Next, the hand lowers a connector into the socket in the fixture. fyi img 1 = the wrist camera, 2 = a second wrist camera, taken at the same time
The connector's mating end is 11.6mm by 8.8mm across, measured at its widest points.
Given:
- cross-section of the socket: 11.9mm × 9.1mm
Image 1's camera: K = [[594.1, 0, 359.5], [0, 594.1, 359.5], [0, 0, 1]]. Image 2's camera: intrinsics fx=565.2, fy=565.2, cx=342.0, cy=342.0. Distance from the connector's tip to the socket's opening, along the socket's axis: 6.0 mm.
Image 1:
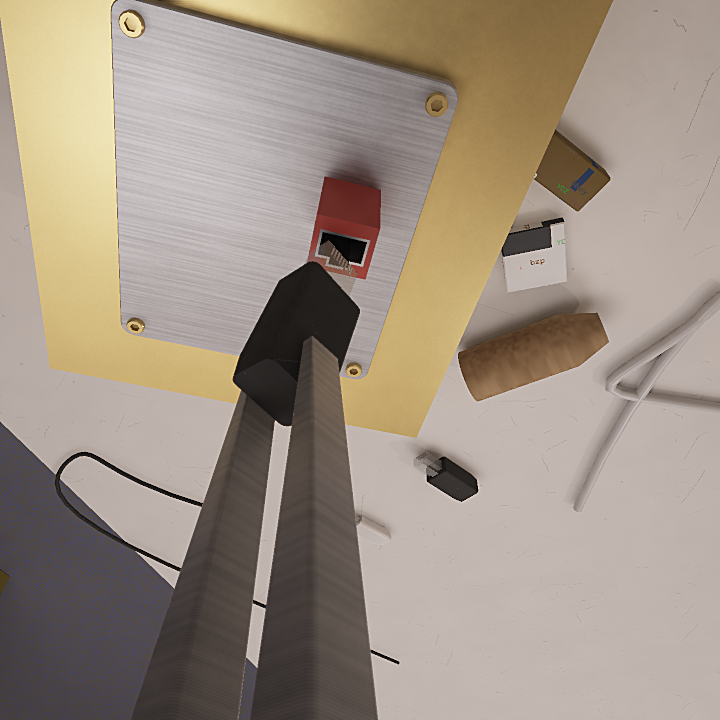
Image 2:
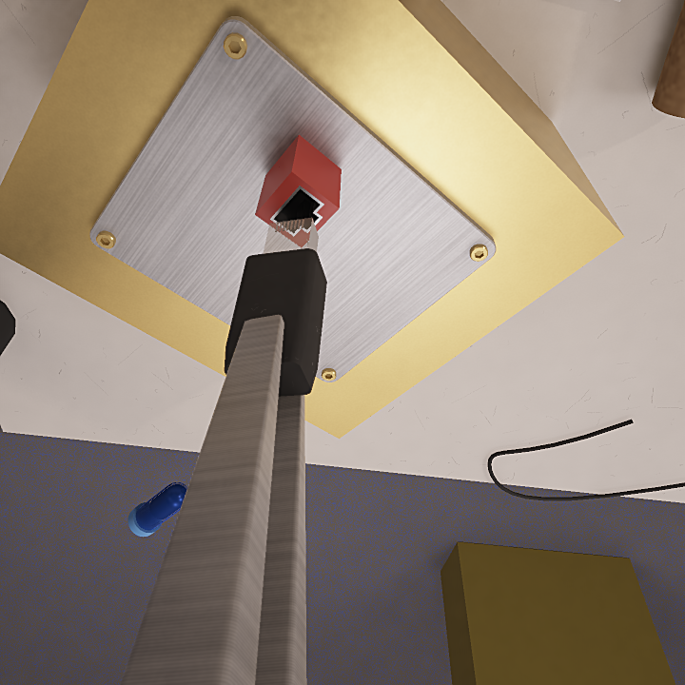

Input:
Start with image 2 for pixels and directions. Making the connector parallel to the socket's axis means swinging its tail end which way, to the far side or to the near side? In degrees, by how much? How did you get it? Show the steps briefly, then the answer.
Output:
Tip at x=294, y=229
20 mm back along its center line: x=284, y=284
If it were straight, that would be at x=287, y=274
The difference has a component of 11.7 px to the far side
At about 3.35 px/mm, that's 11.7 / 3.35 = 3.5 mm
Its tail end leans asin(3.5 / 20) = 10° that way, so its tip points to the near side
So: near side, 10°

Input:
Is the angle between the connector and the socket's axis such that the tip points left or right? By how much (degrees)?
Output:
0°

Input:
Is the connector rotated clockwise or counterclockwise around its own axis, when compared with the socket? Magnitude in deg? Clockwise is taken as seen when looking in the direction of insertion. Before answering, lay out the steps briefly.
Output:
Across its tip, its midline runs from x=273, y=232 to x=315, y=226
Matched to the socket, that would run from x=281, y=241 to x=307, y=216
So it's rolled about 37° clockwise
So: clockwise, 37°

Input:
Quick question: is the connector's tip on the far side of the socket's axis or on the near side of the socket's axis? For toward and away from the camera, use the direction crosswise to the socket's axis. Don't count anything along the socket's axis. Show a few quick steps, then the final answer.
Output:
Image 2: tip at x=294, y=229, socket at x=296, y=211
Image 1: tip at x=334, y=262, socket at x=342, y=248
Let g be the gap along the axis, d the offset away from image 2's camera, and s the offset to the right in image 2
s ≈ 0.1 mm
In image 2 it looks 4.6 mm out along the axis: 0.5 g + 0.86 d = 4.6
In image 1 it looks -1.6 mm across the axis (right is positive): -0.92 d + 0.39 s = -1.6
Solving: g = 6.1 mm, d = 1.8 mm
So: far side

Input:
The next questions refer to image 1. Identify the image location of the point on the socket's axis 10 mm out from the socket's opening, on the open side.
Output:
x=339, y=268

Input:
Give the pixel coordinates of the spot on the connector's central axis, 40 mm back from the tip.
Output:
x=289, y=367

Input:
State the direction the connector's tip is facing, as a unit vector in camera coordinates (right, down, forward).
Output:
[0.20, -0.67, 0.71]

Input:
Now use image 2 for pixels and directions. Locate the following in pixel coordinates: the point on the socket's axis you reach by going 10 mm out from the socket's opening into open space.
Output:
x=293, y=231

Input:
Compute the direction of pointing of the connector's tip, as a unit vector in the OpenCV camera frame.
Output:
[0.06, -0.79, 0.61]

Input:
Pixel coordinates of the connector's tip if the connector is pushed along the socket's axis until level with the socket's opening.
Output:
x=296, y=217

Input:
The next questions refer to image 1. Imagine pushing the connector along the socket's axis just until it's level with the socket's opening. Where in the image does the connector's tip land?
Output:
x=335, y=250
